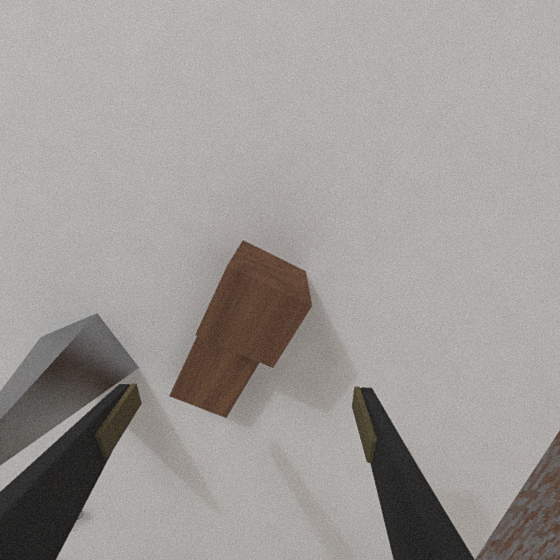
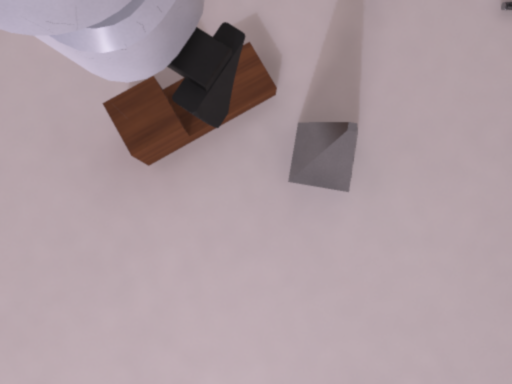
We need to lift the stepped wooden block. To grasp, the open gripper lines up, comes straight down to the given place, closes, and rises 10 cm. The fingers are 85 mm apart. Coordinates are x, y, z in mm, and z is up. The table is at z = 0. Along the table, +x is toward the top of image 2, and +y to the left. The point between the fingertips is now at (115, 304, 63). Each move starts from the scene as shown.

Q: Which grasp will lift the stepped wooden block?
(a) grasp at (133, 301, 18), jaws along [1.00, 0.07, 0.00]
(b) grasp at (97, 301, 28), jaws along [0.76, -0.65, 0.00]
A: (b)

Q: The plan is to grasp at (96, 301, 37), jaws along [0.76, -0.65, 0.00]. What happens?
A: It's held firmly, and lifts cleanly.

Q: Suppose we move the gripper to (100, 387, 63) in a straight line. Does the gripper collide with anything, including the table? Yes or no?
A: No
